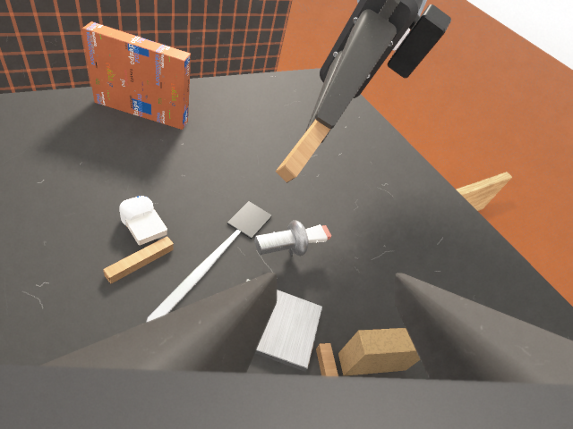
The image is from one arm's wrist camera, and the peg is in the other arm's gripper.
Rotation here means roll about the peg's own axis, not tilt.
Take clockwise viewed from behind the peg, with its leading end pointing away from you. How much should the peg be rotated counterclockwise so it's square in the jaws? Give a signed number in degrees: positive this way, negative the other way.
-14.4
